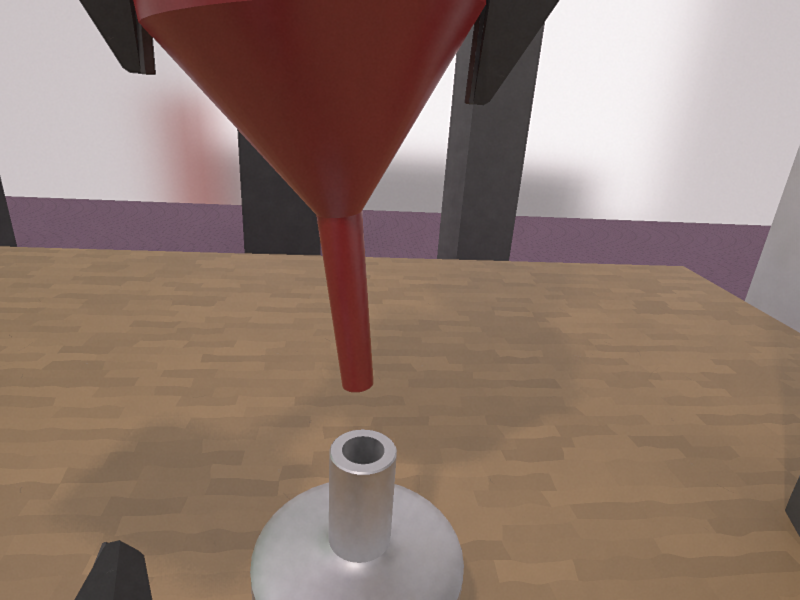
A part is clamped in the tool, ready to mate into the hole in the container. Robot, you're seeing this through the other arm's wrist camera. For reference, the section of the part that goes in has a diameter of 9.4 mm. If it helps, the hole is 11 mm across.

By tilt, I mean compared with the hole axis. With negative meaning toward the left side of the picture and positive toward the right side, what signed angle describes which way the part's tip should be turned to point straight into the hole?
-7°
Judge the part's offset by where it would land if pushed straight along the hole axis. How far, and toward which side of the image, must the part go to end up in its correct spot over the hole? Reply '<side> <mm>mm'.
right 2.0mm
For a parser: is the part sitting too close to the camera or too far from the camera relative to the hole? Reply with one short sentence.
It is too close to the camera.
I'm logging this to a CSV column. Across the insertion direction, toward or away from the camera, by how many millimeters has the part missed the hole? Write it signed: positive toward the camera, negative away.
1.9
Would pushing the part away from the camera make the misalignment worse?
No
